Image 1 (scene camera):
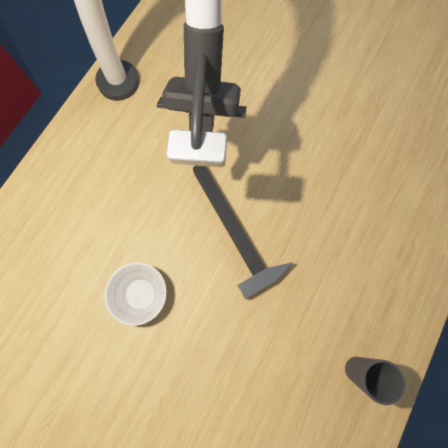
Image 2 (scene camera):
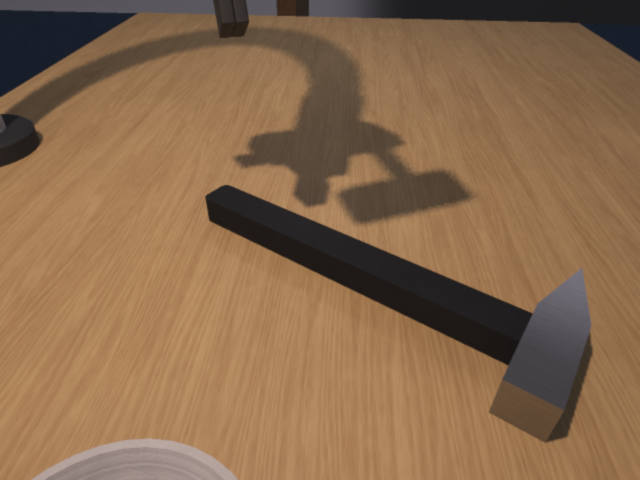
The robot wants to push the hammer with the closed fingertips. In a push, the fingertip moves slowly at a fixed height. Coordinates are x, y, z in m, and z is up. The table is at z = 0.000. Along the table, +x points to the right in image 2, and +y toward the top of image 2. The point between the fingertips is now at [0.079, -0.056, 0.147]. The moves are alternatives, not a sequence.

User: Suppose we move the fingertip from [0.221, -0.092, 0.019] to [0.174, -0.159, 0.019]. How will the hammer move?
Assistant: It slides, and turns counterclockwise by about 35° (seen from above).

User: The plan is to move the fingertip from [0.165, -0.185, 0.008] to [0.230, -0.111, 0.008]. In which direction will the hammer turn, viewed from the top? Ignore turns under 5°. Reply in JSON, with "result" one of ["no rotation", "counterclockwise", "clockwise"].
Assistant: {"result": "clockwise"}

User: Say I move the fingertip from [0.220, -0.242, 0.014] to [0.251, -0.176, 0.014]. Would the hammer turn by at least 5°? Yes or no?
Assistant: Yes

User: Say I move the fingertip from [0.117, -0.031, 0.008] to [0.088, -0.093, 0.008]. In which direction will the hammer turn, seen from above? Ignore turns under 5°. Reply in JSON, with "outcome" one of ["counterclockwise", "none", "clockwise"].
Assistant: {"outcome": "counterclockwise"}

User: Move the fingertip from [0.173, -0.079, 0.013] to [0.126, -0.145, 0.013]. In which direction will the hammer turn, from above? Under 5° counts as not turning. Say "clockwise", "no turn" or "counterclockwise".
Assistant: counterclockwise

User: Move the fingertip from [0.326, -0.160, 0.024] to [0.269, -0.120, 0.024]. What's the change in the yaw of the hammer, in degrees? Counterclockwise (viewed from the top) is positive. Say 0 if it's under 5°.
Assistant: 26

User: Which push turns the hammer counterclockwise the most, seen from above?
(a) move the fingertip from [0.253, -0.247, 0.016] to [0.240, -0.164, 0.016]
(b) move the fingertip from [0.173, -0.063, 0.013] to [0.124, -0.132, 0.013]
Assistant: (b)

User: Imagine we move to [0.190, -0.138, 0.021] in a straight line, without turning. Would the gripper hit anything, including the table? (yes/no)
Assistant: yes

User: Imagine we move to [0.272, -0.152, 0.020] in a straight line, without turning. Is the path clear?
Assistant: No.
